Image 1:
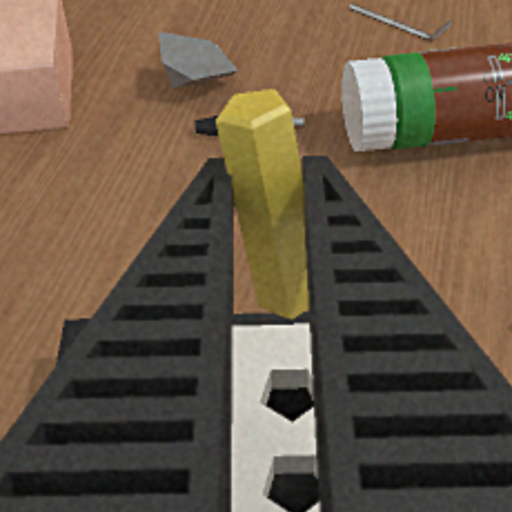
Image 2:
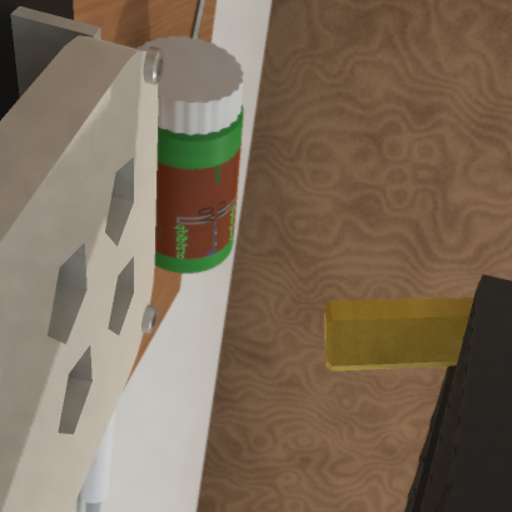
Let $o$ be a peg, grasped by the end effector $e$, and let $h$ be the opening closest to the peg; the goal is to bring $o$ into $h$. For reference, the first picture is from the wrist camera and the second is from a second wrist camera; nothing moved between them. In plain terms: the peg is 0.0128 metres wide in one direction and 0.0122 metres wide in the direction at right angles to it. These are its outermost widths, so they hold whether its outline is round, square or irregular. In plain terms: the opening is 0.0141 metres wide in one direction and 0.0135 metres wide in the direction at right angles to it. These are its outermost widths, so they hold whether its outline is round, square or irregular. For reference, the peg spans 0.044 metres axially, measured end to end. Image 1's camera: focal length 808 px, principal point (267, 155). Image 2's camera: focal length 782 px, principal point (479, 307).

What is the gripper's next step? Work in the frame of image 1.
Tilt the peg's back end 8.8 degrees to the right and 9.8 degrees toward the viewer, pivoting on its leading end. Then guide it straight in.
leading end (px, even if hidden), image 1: (291, 299)
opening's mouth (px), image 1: (290, 392)
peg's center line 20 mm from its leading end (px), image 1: (275, 218)
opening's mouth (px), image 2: (123, 297)
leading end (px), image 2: (325, 338)
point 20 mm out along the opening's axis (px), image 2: (244, 321)
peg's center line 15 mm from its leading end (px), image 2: (409, 335)
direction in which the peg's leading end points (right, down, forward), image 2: [-0.97, 0.02, -0.23]
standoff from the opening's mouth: 34 mm
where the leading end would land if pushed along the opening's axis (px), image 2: (122, 298)
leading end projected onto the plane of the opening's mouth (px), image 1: (290, 393)

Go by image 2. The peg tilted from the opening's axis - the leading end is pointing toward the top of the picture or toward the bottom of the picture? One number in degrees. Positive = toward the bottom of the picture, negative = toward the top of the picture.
13.1

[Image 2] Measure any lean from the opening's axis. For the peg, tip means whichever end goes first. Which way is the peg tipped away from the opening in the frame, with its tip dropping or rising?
dropping
